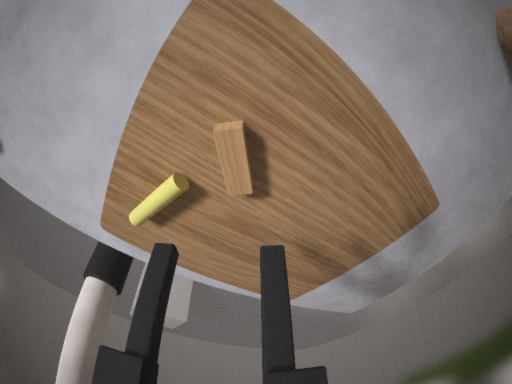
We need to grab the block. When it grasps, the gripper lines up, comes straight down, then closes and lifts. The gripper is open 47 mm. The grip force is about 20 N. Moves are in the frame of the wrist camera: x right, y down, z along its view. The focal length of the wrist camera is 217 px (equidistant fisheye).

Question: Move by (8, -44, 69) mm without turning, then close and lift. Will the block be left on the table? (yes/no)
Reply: no

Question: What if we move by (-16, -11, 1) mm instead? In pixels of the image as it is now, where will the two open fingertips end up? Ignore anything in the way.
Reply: (152, 229) and (229, 231)

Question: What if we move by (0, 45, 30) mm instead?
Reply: (196, 295) and (258, 297)

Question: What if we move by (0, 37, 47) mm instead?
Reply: (200, 277) and (258, 278)

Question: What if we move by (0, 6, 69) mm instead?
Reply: (205, 235) and (258, 236)
